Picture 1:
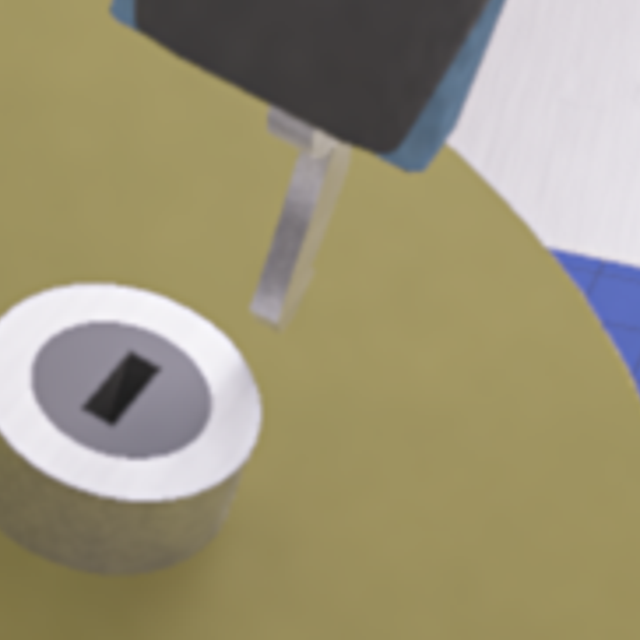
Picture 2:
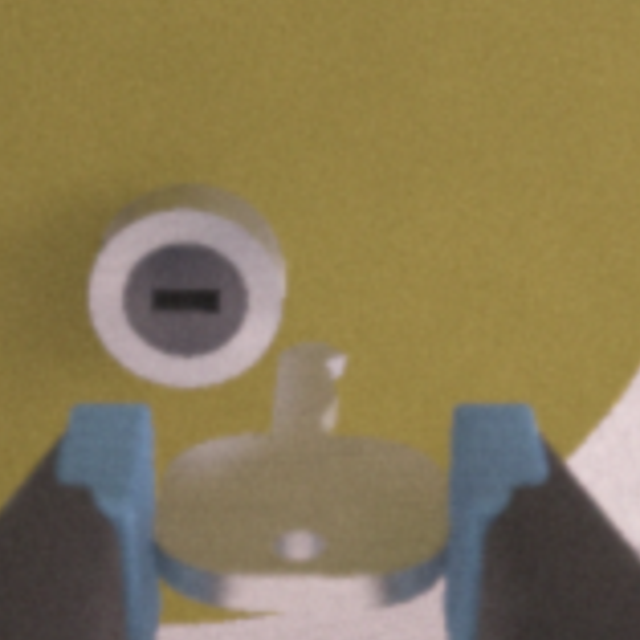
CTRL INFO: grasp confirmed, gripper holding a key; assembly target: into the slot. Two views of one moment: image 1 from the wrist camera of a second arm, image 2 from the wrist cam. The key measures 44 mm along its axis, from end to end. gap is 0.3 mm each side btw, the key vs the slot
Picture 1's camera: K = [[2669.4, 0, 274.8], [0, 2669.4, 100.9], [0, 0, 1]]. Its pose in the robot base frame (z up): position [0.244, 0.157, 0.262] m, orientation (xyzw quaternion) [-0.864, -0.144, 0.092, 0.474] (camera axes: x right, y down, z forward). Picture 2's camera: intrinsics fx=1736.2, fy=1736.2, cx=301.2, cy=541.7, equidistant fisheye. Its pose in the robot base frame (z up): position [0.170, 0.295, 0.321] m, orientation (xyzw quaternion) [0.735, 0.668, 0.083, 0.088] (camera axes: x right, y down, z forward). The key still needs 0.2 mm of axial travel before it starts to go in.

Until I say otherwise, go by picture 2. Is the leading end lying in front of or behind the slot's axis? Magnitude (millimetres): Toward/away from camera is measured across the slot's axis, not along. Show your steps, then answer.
Picture 2: leading end at [313, 351], slot at [185, 300]
Picture 1: leading end at [273, 319], slot at [121, 388]
Let g be the gap along the axis, d the offset away from picture 2's camera, and s the offset to the right in picture 2
s ≈ 12.7 mm
In picture 2 it looks 3.0 mm out along the axis: 0.4 g + 0.91 d - 0.09 s = 3.0
In picture 1 it looks 7.6 mm out along the axis: 0.7 g - 0.24 d + 0.67 s = 7.6
Solving: g = 0.2 mm, d = 4.5 mm
=> Behind, 4.5 mm

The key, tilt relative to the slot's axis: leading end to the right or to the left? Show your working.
Leading end at [313, 351]
30 mm back along its center line: [303, 500]
If it were straight, that would be at [315, 506]
The difference has a component of 12.5 px to the left
At about 12.13 px/mm, that's 12.5 / 12.13 = 1.0 mm
Its tail end leans asin(1.0 / 30) = 2° that way, so its leading end points to the right
=> Right

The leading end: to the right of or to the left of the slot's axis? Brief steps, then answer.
Leading end at [313, 351], slot at [185, 300]
Gap along the axis ≈ 0.2 mm
Pushed straight in, it lands at [313, 350]
Its miss has a component of 130.9 px to the right
Scale that way ≈ 10.31 px/mm
Offset = 130.9 / 10.31 = 12.7 mm
=> Right
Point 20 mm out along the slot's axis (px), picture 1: [192, 166]
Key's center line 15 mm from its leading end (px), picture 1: [325, 162]
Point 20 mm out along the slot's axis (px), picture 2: [171, 393]
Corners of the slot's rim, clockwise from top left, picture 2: [150, 288], [220, 288], [220, 312], [150, 312]
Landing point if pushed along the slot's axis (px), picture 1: [273, 321]

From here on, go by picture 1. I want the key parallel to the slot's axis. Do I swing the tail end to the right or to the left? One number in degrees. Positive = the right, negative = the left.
1
